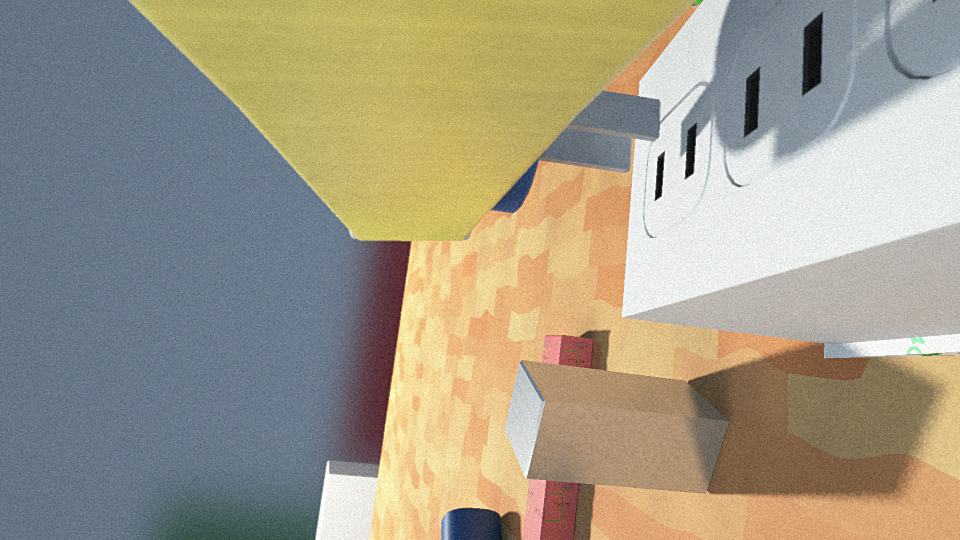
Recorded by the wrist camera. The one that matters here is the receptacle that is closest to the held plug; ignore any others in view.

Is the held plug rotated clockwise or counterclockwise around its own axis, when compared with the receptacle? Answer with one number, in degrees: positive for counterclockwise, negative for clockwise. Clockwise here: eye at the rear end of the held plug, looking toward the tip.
4
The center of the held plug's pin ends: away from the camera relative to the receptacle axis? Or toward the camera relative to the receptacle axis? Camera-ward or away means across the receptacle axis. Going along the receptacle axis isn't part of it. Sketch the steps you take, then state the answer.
Tip at (644, 138), receptacle at (674, 164)
Gap along the axis ≈ 6.3 mm
Pushed straight in, it lands at (681, 144)
Its miss has a component of 3.3 px toward the camera
Scale that way ≈ 2.19 px/mm
Offset = 3.3 / 2.19 = 1.5 mm
=> toward
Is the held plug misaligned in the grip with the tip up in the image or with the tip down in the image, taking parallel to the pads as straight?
down
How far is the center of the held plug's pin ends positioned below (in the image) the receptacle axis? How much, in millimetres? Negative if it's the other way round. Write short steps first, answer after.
Tip at (644, 138), receptacle at (674, 164)
Gap along the axis ≈ 6.3 mm
Pushed straight in, it lands at (681, 144)
Its miss has a component of 20.9 px up in the image
Scale that way ≈ 6.31 px/mm
Offset = 20.9 / 6.31 = 3.3 mm
=> -3.3
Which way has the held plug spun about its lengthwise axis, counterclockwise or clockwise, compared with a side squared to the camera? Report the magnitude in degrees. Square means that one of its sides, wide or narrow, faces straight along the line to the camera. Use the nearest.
counterclockwise, 27 deg
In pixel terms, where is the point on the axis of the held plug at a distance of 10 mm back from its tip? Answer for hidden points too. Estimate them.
(583, 129)
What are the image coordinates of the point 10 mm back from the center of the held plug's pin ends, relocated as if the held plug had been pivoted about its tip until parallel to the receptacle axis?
(583, 129)
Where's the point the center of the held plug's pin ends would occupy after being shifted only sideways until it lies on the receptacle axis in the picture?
(637, 158)
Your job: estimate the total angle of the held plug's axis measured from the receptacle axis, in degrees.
0 deg
